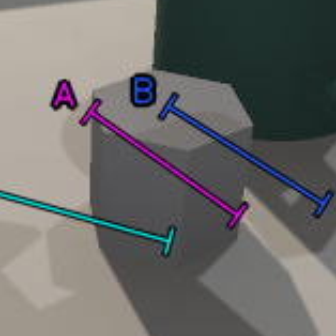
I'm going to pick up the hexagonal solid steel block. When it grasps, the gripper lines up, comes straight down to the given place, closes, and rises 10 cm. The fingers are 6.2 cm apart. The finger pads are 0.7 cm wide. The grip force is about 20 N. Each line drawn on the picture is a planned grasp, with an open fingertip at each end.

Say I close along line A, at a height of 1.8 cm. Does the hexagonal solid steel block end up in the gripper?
Yes.
